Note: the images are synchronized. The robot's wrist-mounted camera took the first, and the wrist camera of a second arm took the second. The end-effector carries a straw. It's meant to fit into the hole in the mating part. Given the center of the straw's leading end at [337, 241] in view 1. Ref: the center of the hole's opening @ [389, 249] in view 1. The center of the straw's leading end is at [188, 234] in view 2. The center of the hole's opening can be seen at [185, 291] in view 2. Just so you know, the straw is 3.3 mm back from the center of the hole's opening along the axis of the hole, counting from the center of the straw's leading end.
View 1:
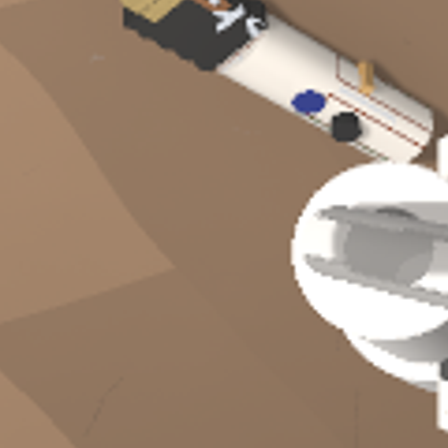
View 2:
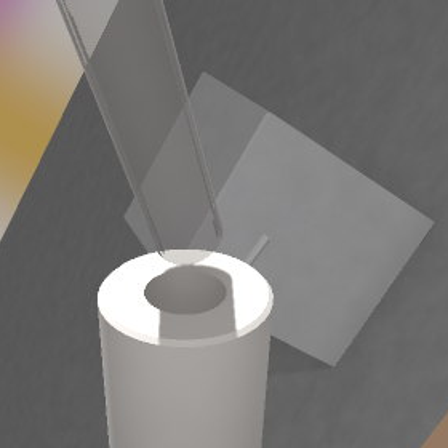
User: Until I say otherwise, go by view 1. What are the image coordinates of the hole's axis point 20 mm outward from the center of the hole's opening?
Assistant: [352, 215]
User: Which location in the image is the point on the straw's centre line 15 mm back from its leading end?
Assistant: [406, 257]
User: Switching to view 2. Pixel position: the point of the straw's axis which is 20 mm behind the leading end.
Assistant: [125, 46]
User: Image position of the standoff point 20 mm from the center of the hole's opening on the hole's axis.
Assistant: [185, 31]
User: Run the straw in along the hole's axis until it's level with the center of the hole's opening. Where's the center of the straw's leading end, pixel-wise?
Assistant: [188, 269]
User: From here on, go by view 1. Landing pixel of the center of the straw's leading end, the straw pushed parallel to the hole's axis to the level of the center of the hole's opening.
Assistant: [344, 247]
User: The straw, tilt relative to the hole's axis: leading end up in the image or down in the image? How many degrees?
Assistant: Up, 10°
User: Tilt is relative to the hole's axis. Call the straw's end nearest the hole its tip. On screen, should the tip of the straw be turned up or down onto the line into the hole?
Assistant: down
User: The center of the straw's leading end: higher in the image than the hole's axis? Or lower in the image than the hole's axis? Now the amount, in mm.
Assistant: 0 mm
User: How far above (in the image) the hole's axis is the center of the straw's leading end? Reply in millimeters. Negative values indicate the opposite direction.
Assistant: 0
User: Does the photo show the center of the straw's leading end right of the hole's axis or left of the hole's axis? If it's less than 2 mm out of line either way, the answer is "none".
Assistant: Left
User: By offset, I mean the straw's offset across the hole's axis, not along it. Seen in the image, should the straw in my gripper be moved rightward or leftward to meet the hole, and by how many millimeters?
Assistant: Rightward, 3 mm
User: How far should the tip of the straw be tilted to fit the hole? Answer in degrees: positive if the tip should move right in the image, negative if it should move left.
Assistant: +27°
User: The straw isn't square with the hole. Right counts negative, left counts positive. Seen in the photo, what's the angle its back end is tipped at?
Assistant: -27°
